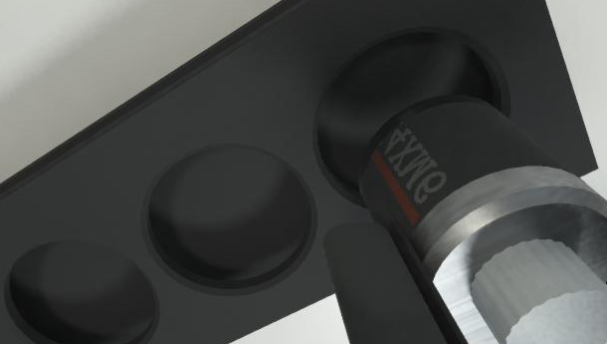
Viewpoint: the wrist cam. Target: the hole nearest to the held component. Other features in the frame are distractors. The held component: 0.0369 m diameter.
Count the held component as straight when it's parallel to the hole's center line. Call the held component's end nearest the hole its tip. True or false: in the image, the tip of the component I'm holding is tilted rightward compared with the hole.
False

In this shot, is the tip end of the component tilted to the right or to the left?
It's tilted to the left.

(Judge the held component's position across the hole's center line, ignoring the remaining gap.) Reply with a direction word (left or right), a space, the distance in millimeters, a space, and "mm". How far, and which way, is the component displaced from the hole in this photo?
right 3.2 mm

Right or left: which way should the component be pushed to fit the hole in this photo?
It should be pushed to the left.

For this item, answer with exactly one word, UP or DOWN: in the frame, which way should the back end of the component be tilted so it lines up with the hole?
UP

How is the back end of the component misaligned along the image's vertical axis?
Tilted down

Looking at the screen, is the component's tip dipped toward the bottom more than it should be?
No

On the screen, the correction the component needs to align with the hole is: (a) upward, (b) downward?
(a) upward

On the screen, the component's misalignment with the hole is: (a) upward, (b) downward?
(b) downward

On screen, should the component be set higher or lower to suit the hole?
higher
